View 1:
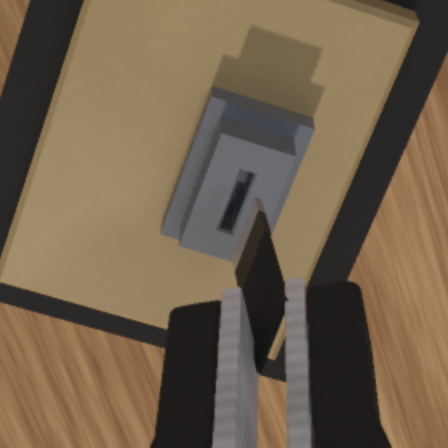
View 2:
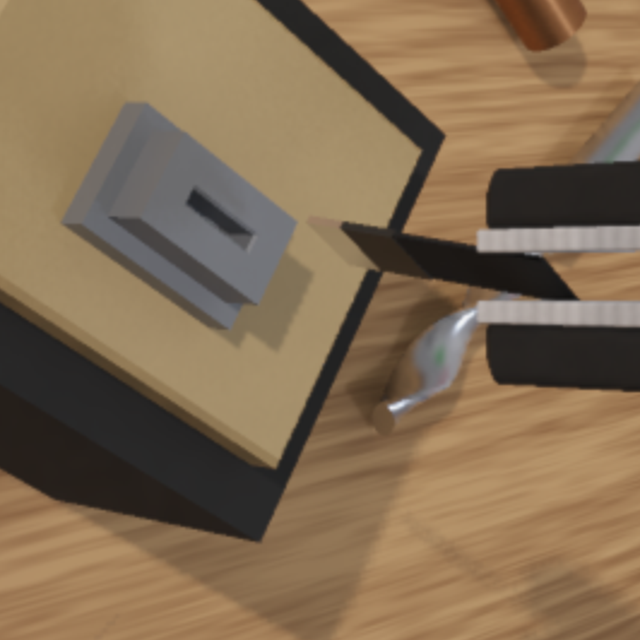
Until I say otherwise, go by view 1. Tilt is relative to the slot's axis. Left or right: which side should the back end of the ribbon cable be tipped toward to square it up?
Left

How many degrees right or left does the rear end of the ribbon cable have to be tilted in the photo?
4.6° left.

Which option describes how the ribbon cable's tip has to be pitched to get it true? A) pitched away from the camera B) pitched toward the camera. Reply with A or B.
B

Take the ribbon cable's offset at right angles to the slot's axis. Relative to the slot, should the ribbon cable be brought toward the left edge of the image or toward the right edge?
It should be brought toward the left edge.

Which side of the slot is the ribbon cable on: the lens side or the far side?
the lens side

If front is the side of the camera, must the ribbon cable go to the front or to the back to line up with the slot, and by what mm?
To the back, 3 mm.

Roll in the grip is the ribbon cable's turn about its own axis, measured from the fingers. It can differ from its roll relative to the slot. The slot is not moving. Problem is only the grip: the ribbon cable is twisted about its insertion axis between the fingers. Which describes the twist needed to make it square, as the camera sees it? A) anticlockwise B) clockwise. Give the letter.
A

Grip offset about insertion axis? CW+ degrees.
+30.7°
